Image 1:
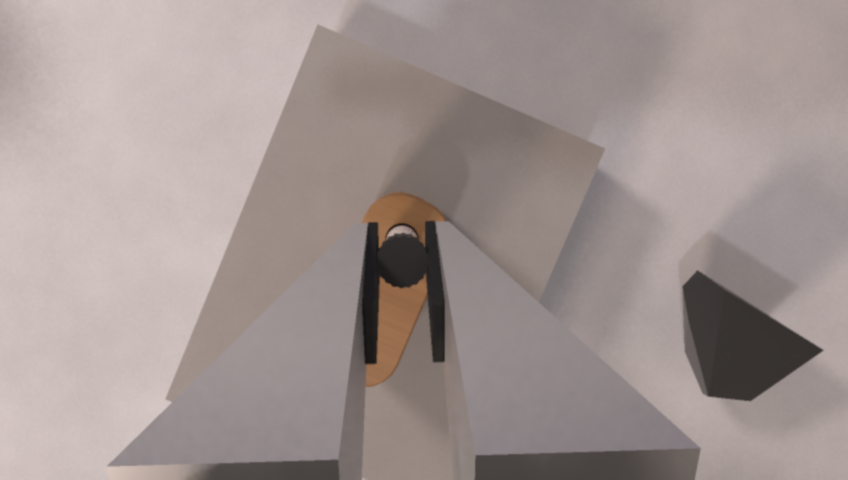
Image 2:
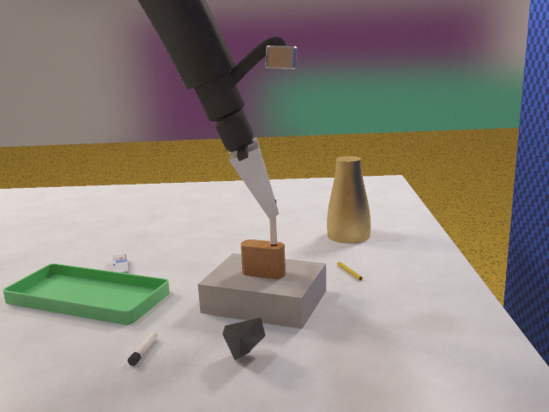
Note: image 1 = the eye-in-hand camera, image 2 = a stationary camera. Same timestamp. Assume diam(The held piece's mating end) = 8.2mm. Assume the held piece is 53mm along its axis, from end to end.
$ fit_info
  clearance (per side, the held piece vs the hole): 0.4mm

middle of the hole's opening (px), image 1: [401, 239]
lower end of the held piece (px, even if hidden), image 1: [401, 241]
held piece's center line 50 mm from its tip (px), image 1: [402, 260]
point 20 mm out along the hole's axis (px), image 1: [402, 246]
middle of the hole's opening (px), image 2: [274, 245]
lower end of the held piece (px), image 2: [273, 243]
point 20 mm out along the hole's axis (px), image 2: [273, 229]
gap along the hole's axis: 2.2 mm
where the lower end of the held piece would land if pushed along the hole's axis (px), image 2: [273, 245]
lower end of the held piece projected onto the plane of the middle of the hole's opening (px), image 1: [401, 240]
